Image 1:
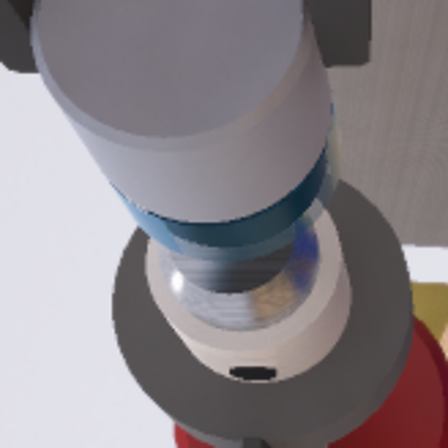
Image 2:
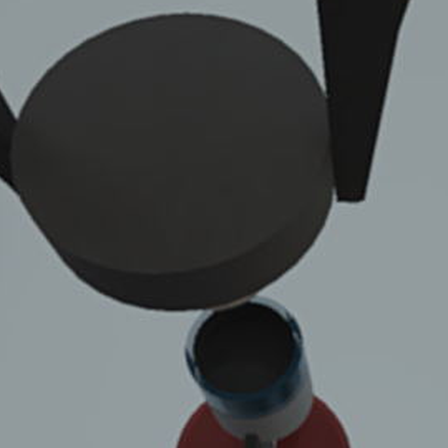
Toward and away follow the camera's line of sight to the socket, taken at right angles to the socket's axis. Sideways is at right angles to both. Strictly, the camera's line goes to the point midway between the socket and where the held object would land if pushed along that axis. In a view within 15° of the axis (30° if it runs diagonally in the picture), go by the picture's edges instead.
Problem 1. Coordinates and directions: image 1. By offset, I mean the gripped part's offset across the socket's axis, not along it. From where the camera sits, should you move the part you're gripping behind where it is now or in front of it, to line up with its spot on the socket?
In front
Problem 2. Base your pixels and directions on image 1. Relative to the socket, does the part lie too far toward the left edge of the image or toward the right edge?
It lies too far toward the left edge.
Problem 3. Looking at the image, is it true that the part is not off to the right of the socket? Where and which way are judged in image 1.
Yes
